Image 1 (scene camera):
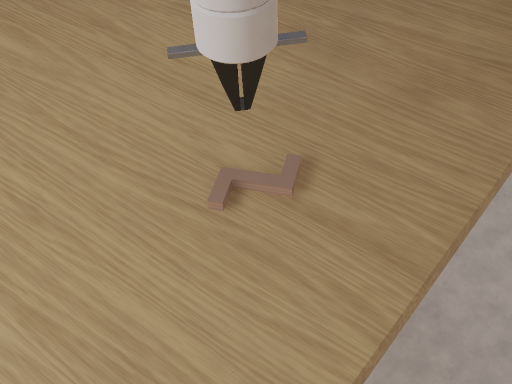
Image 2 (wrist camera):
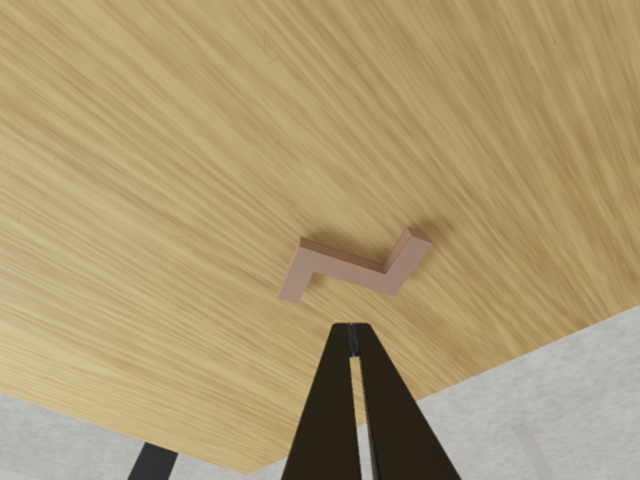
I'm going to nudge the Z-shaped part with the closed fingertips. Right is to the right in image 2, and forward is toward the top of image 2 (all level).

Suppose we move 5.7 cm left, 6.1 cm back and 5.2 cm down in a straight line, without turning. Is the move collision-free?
Yes
